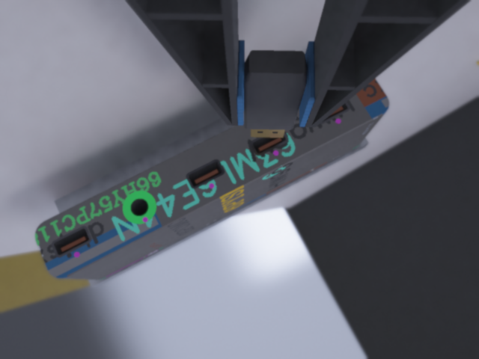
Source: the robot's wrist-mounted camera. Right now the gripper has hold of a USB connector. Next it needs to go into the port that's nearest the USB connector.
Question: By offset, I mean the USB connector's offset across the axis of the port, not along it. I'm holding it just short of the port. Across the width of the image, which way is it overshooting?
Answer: To the left.
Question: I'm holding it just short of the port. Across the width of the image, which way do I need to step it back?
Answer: To the right.
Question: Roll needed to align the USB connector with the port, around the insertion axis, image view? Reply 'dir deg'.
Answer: ccw 29
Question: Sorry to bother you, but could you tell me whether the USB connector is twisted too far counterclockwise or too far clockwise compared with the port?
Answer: Clockwise
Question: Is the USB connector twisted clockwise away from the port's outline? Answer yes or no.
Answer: Yes
